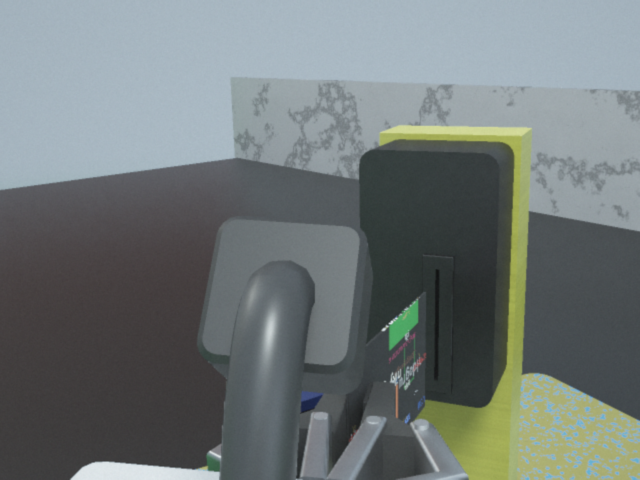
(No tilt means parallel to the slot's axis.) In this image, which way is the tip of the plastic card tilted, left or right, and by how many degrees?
Right, 2 degrees
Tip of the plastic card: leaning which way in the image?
Right
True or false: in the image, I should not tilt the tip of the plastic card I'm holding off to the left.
False
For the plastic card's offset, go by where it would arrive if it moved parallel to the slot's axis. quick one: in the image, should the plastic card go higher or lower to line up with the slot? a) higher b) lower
a
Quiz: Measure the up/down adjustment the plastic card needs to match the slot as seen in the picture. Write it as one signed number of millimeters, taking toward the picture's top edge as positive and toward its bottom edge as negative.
+4 mm
